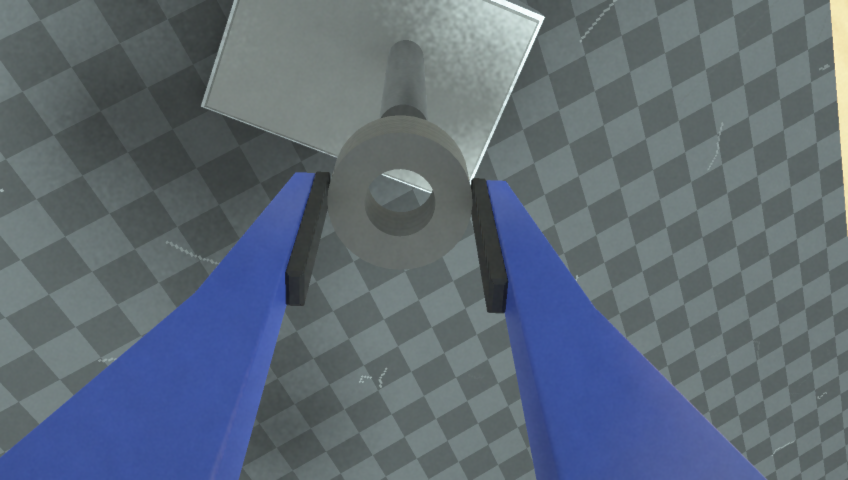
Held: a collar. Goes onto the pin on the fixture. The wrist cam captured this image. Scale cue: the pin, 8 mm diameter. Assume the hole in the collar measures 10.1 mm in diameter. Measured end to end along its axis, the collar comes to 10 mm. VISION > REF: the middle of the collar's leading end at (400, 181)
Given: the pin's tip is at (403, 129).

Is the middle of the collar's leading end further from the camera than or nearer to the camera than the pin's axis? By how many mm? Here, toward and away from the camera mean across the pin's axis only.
Further, 6 mm
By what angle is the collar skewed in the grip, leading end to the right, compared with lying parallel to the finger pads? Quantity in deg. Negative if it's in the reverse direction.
0
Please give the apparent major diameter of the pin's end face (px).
51 px
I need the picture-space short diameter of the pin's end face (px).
49 px
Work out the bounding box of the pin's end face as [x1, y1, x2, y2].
[377, 104, 428, 153]
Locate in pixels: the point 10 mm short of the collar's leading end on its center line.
(400, 202)
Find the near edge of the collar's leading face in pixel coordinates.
(403, 115)
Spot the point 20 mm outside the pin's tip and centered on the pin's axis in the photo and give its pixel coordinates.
(401, 166)
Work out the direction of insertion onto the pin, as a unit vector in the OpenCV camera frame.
[-0.01, -0.37, 0.93]
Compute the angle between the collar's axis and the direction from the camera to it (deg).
18 degrees
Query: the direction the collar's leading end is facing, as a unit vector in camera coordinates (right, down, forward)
[-0.01, -0.37, 0.93]
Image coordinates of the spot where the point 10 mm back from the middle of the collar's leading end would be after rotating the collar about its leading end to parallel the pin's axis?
(400, 202)
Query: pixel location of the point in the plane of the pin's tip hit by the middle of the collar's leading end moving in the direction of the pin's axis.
(401, 165)
